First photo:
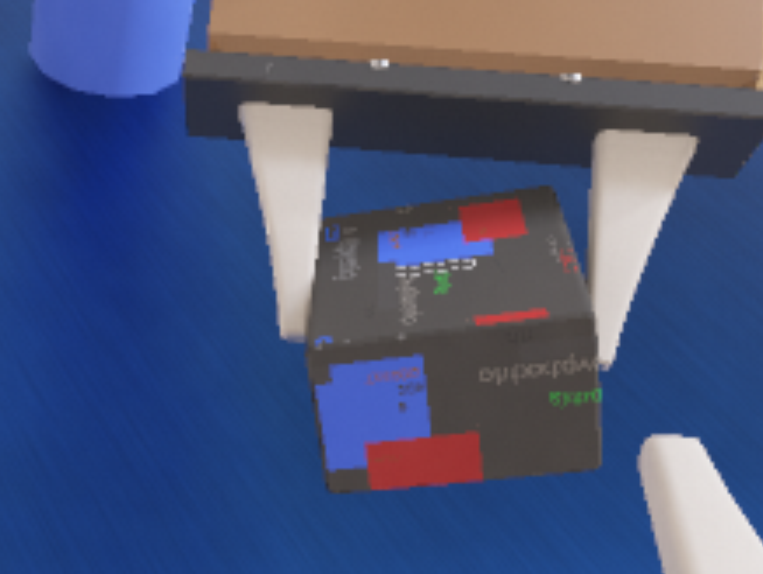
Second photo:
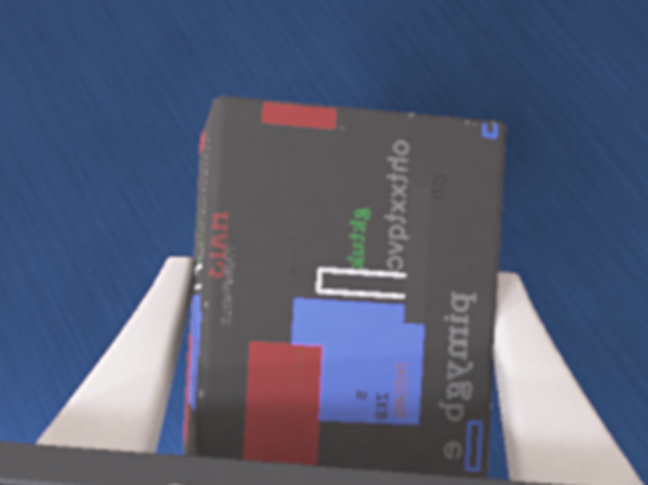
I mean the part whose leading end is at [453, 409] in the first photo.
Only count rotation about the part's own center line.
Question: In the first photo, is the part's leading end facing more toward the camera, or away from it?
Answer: Toward
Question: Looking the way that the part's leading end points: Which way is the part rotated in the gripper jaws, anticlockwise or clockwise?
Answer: Clockwise
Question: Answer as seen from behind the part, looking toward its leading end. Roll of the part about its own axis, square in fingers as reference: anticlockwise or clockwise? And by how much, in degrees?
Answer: 14° clockwise
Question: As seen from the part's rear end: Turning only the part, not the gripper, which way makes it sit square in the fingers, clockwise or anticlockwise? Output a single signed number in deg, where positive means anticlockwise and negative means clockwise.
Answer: 14
